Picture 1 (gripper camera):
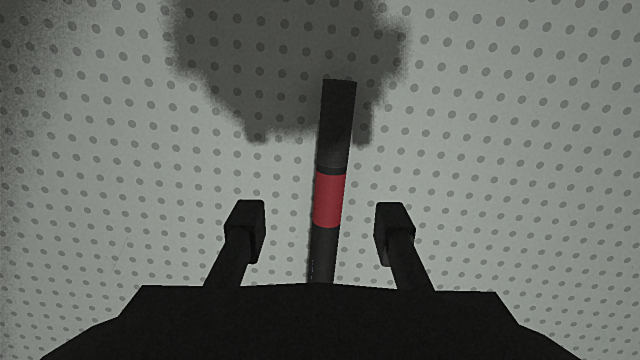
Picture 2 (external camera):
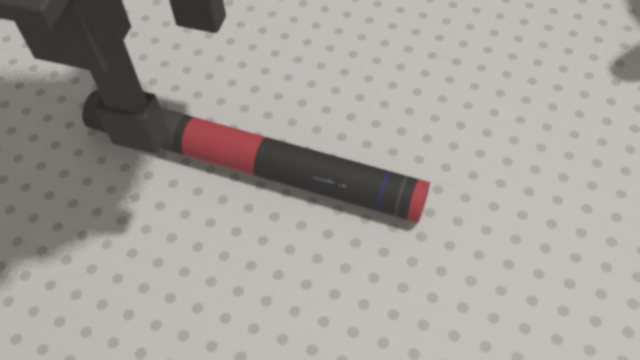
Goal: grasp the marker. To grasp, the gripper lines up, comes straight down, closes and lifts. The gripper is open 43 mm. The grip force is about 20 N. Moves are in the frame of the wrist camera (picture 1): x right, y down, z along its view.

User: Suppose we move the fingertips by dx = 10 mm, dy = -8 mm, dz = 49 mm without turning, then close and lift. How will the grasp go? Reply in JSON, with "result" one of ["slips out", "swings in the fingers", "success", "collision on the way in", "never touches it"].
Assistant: {"result": "success"}

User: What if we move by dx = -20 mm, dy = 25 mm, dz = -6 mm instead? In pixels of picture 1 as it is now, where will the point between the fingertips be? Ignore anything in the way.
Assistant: (267, 287)

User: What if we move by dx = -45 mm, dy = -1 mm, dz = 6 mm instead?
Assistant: (209, 213)

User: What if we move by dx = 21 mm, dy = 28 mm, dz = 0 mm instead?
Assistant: (372, 291)

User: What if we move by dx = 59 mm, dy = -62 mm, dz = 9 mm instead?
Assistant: (460, 71)

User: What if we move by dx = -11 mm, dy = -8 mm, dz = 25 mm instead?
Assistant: (297, 196)

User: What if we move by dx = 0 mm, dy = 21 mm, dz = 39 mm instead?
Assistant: (319, 249)

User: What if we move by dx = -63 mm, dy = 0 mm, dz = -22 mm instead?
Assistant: (125, 227)

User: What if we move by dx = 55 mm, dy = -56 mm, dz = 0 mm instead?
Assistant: (458, 78)
